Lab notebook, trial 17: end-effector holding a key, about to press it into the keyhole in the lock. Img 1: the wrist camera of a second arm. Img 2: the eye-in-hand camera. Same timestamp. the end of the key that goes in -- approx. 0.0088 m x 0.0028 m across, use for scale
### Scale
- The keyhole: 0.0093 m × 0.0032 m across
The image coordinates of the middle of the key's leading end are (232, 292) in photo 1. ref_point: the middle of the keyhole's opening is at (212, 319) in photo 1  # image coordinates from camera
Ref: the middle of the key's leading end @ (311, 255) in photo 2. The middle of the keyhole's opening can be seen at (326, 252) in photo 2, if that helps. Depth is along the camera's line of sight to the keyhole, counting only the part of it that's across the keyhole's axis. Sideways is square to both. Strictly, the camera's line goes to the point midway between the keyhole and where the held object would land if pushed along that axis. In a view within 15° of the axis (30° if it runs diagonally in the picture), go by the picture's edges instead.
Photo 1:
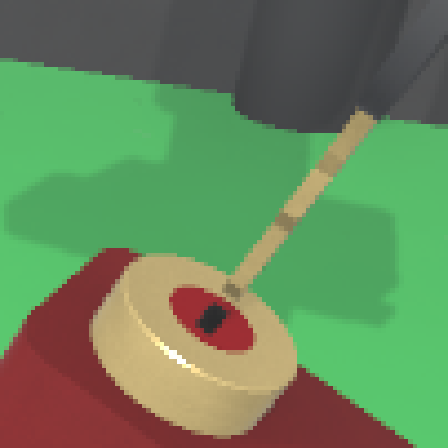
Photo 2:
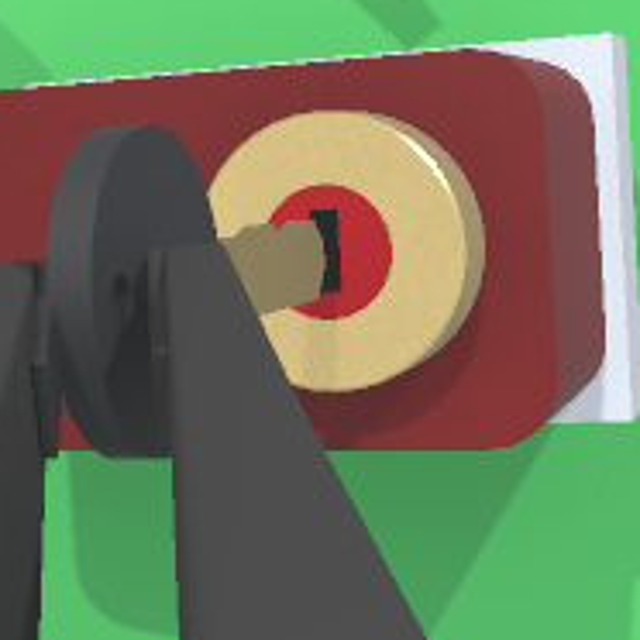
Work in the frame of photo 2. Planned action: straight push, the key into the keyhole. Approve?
Yes. It's lined up and straight, so slide it straight in.
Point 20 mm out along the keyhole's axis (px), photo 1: (291, 214)
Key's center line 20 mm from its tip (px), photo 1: (315, 183)
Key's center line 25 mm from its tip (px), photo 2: (229, 273)
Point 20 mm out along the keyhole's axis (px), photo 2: (266, 265)
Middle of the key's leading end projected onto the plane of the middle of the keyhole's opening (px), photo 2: (326, 252)
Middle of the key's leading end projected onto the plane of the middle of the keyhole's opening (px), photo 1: (211, 318)

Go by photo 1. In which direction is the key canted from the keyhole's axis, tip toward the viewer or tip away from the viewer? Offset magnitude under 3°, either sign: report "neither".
neither

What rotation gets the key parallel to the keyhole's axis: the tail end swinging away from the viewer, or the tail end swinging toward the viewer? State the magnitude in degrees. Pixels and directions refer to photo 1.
0°
